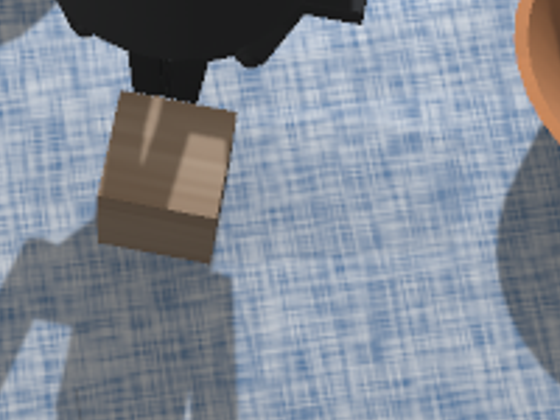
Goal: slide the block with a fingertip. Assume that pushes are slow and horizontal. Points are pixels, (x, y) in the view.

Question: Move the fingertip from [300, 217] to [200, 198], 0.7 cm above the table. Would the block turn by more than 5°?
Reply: No.
